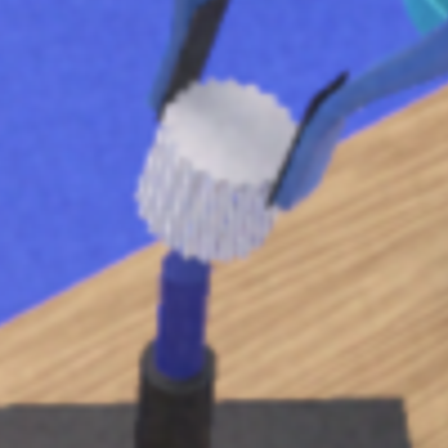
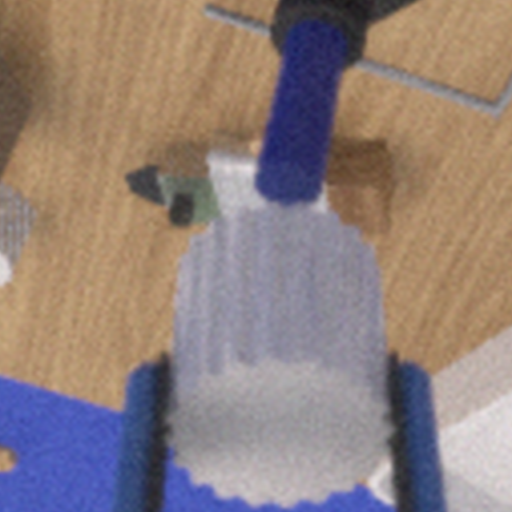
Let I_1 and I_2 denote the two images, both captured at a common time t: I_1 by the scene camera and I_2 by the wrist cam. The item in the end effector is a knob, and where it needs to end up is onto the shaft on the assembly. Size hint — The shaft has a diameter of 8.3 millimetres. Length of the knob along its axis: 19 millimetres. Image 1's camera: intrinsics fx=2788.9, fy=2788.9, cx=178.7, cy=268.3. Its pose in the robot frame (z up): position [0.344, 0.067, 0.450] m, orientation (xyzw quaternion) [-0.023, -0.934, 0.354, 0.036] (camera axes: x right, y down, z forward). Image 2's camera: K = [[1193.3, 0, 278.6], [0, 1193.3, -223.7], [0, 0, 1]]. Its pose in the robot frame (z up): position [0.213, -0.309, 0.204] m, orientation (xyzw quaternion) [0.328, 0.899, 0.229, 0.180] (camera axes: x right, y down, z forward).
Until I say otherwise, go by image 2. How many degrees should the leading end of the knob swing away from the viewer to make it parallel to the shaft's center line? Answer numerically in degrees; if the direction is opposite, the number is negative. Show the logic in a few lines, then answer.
If it were straight, the knob would be seen about 56° from end-on
It's seen about 50° from end-on
Its tail end leans 56 - 50 = 6° toward the viewer, so its leading end points away from the viewer
So: -6

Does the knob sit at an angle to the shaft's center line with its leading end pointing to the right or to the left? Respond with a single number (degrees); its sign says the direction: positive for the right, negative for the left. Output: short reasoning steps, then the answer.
Leading end at (279, 274)
10 mm back along its center line: (279, 355)
If it were straight, that would be at (262, 360)
The difference has a component of 15.5 px to the right
At about 9.81 px/mm, that's 15.5 / 9.81 = 1.6 mm
Its tail end leans asin(1.6 / 10) = 9° that way, so its leading end points to the left
So: -9

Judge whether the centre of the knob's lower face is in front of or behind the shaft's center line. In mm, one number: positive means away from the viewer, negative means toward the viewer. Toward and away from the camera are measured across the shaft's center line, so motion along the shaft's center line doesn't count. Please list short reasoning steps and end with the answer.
Image 2: leading end at (279, 274), shaft at (287, 186)
Image 1: leading end at (203, 209), shaft at (186, 265)
Let g be the gap along the axis, d the offset away from image 2's camera, and s the offset to the right in image 2
s ≈ 1.1 mm
In image 2 it looks 9.2 mm out along the axis: 0.79 g + 0.61 d = 9.2
In image 1 it looks 9.2 mm out along the axis: 0.67 g - 0.55 d - 0.51 s = 9.2
Solving: g = 13.1 mm, d = -1.8 mm
So: -1.8

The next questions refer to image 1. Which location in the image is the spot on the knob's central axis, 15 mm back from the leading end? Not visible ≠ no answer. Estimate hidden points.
(228, 147)

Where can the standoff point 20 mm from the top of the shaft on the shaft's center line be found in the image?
(193, 181)

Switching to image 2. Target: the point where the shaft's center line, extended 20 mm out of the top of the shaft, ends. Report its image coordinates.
(255, 340)

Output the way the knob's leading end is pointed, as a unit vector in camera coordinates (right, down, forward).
[0.00, -0.45, 0.89]

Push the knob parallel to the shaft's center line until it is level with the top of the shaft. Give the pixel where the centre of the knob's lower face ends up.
(298, 178)

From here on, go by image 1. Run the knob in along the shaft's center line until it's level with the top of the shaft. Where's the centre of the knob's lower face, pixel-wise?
(199, 263)

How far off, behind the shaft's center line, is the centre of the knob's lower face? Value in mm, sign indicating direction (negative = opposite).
0.6
